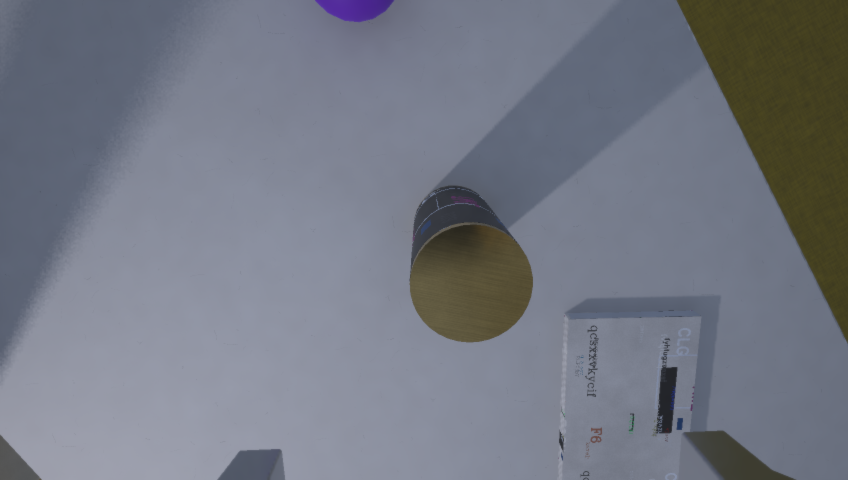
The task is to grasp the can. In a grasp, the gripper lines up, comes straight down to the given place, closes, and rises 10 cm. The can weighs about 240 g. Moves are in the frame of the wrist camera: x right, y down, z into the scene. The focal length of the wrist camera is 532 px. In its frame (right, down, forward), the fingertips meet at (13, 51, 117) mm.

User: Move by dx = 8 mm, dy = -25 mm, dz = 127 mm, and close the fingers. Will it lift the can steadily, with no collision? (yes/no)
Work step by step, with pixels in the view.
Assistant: Open fingertips: (375, 299) and (565, 291)
Their height above the table: 120 mm
Way in: clear.
The fingers overlap it by 14 mm from their tips.
Width at the pads: 52 mm
Once gripped, the pads press on it about 10° from head-on.
Weight: about 240 g
Center of mass: (460, 248), 10 mm horizontally from the middle of where it's gripped
The pads can hold that.
Answer: yes
